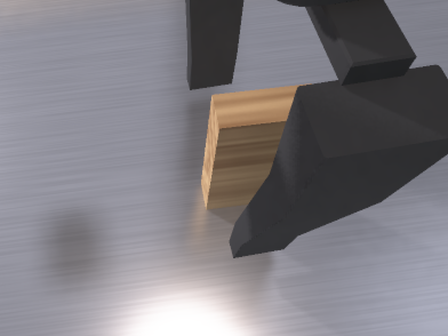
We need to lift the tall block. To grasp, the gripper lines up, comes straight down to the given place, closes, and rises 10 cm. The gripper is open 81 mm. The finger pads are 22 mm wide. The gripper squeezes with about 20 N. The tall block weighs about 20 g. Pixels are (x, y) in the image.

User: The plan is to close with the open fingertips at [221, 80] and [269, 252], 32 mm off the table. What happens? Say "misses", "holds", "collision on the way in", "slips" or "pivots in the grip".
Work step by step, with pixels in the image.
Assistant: Way in: clear.
The fingers overlap it by 35 mm from their tips.
Width at the pads: 13 mm
Once gripped, the pads press on it head-on.
Weight: about 20 g
Center of mass: [251, 155], 3 mm horizontally from the middle of where it's gripped
The pads can hold that.
Answer: holds
